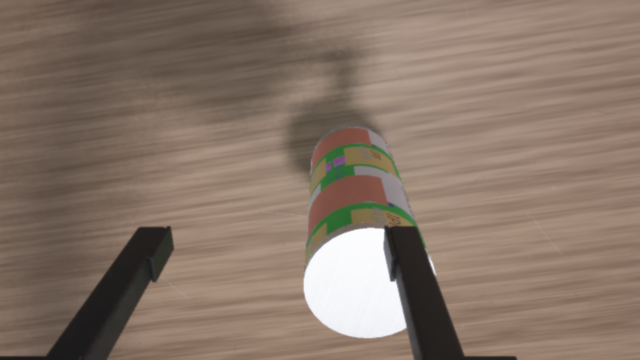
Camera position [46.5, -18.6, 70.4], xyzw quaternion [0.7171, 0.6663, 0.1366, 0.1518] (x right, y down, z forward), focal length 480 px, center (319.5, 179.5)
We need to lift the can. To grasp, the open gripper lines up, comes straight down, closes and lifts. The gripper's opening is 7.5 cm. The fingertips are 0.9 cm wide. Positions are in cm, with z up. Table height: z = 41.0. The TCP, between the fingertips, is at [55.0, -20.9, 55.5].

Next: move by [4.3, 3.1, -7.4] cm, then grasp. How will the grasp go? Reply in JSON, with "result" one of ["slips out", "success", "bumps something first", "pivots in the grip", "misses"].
{"result": "success"}

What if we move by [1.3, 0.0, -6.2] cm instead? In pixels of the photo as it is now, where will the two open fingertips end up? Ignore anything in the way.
[214, 196] and [369, 195]

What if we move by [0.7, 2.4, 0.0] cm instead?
[241, 249] and [449, 249]

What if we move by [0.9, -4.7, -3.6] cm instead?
[94, 220] and [266, 220]

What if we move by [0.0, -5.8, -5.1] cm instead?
[81, 187] and [244, 187]
